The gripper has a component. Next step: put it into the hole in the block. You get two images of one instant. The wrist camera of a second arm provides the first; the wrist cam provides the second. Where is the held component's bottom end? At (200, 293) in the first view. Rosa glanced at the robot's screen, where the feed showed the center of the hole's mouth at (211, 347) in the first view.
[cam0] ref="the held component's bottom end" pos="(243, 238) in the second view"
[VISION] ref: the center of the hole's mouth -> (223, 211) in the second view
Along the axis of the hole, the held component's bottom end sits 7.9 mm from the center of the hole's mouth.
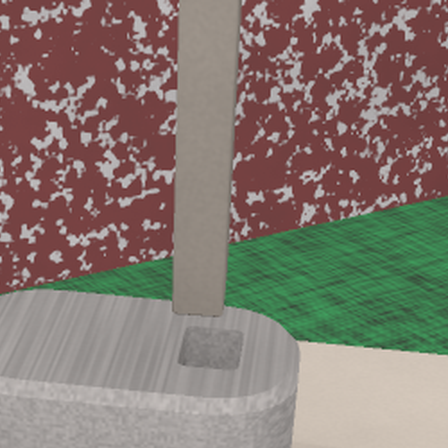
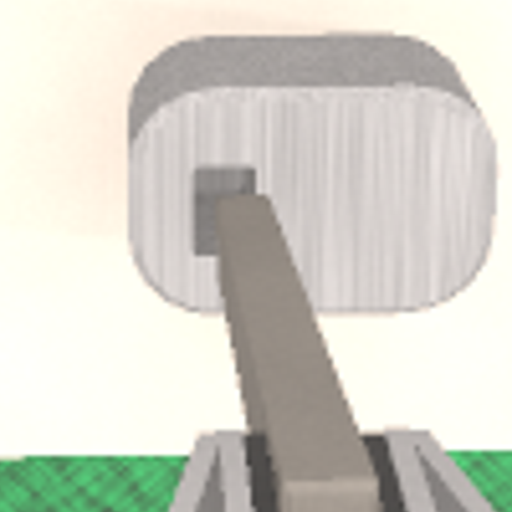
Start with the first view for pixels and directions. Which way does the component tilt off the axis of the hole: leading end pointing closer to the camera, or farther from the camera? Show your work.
If it were straight, the component would be seen about 66° from end-on
It's seen about 54° from end-on
Its tail end leans 66 - 54 = 12° closer to the camera, so its leading end points farther from the camera
Answer: farther
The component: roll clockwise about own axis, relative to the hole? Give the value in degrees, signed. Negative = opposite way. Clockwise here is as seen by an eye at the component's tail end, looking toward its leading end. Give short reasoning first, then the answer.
Across its leading end, its midline runs from (179, 292) to (220, 295)
Matched to the hole, that would run from (179, 291) to (220, 295)
So it's rolled about 2° counterclockwise
Answer: -2
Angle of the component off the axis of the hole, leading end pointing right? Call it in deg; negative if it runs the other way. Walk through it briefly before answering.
Leading end at (200, 293)
30 mm back along its center line: (207, 91)
If it were straight, that would be at (213, 72)
The difference has a component of 4.2 px left
At about 8.14 px/mm, that's 4.2 / 8.14 = 0.5 mm
Its tail end leans asin(0.5 / 30) = 1° that way, so its leading end points right
Answer: +1
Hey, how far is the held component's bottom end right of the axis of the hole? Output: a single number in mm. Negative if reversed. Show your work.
Leading end at (200, 293), hole at (211, 347)
Gap along the axis ≈ 7.9 mm
Pushed straight in, it lands at (196, 346)
Its miss has a component of 14.7 px left
Scale that way ≈ 7.23 px/mm
Offset = 14.7 / 7.23 = 2.0 mm
Answer: -2.0
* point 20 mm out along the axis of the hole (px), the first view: (220, 210)
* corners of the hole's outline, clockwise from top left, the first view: (186, 325), (244, 330), (238, 371), (176, 365)
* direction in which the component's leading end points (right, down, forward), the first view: [-0.05, 0.74, 0.67]
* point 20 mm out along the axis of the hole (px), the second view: (232, 284)
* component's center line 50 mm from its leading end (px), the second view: (280, 369)
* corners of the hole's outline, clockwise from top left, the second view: (191, 166), (256, 165), (255, 255), (191, 256)
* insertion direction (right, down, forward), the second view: [-0.01, -0.33, 0.94]
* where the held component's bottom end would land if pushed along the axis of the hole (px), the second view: (239, 211)
